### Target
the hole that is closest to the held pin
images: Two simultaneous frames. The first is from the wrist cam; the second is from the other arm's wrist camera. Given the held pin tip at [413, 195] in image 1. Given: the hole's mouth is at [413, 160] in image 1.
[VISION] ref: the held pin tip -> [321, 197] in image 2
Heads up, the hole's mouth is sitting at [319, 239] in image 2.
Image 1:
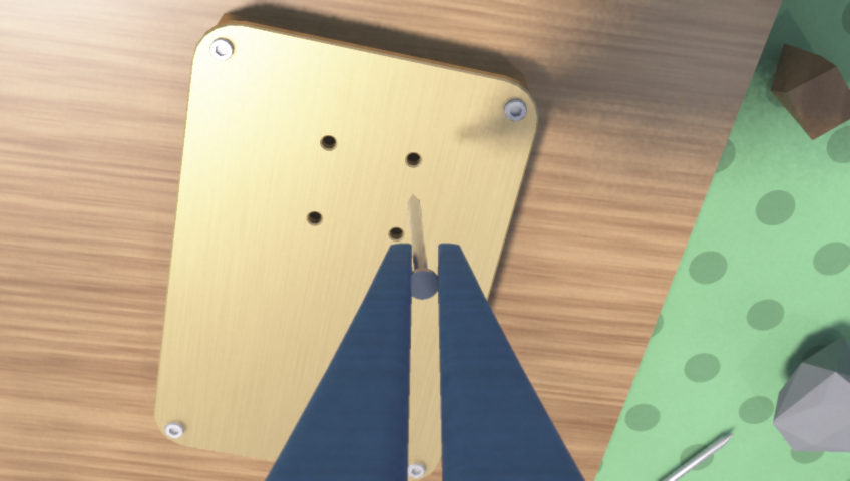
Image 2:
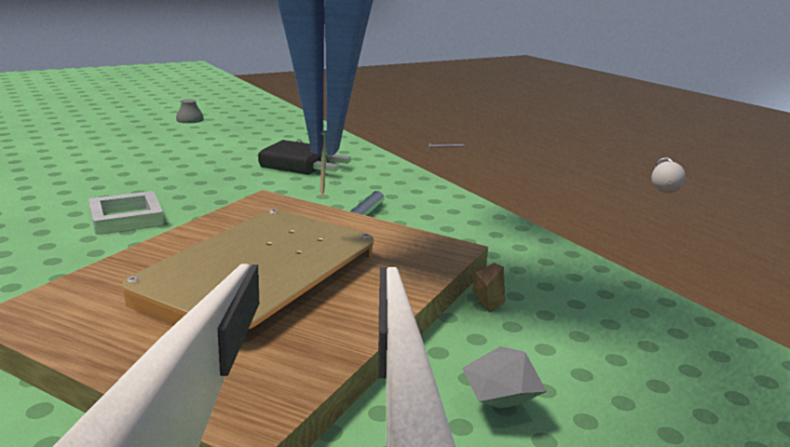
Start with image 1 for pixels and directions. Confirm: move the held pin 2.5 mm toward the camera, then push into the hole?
No. That move goes the wrong way. Swing the held pin's back end 3° left, pivoting on its tip. Move the held pin 2.5 mm away from the camera. Then push it straight in.
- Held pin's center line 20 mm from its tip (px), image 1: [418, 246]
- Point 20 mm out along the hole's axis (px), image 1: [412, 203]
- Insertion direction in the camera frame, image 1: [0.00, -0.48, 0.88]
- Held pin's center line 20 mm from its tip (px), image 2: [324, 158]
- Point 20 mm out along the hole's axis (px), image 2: [319, 202]
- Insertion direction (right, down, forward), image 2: [-0.04, 0.92, 0.39]
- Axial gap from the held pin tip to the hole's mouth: 21.5 mm
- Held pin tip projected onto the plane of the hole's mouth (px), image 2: [322, 237]
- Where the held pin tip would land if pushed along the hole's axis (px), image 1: [414, 148]
